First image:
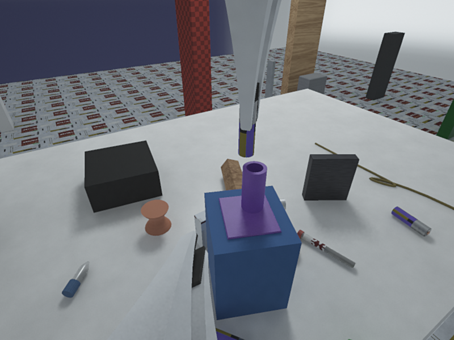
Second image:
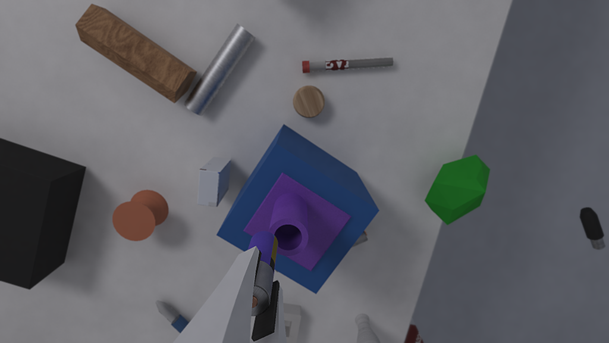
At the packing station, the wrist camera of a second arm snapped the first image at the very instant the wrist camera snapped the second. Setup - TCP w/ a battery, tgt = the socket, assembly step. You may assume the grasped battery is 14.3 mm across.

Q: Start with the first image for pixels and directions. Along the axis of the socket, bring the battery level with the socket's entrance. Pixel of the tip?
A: [245, 162]
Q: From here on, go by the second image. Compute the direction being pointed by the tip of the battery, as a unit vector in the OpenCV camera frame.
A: [-0.01, -0.25, 0.97]
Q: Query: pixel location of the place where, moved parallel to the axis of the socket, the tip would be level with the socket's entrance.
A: [265, 236]
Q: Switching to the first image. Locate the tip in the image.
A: [246, 153]
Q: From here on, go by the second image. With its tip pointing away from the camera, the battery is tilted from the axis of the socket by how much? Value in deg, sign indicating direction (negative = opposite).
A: 0
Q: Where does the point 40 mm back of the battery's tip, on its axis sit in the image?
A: [254, 286]
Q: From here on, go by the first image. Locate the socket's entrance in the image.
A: [254, 167]
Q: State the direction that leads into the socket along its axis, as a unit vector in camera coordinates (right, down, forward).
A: [0.00, 0.83, 0.56]
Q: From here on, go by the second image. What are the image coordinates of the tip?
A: [264, 243]
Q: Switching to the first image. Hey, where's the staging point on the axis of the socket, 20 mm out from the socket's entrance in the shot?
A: [256, 147]
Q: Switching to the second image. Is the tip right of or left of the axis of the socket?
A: Left
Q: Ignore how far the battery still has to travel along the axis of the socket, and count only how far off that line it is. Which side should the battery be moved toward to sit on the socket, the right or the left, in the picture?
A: right
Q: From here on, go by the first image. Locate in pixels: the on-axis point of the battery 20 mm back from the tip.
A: [246, 133]
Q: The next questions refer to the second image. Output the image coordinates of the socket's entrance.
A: [288, 237]
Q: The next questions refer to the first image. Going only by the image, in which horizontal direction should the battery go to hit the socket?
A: Rightward
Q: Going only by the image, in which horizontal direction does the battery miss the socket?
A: Leftward
